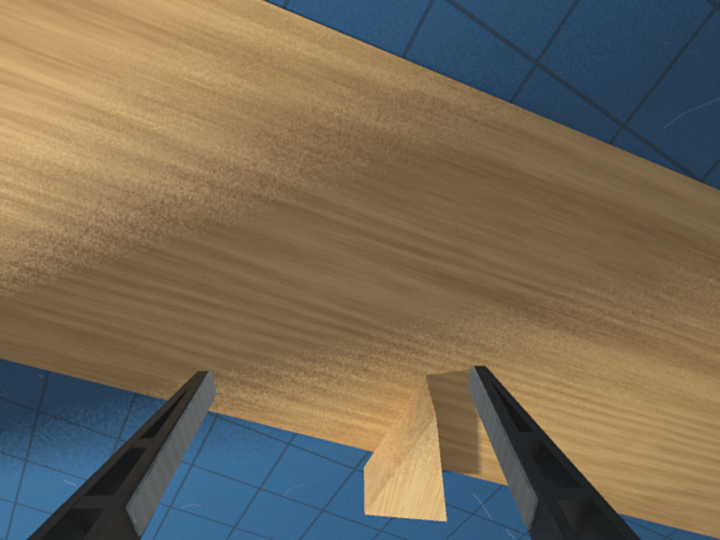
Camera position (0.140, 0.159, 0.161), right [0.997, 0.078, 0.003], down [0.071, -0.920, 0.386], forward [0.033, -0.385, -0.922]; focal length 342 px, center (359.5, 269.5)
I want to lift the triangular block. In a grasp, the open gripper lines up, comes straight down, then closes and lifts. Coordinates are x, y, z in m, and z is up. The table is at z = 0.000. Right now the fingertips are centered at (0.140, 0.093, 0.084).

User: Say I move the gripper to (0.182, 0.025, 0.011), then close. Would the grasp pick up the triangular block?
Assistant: Yes
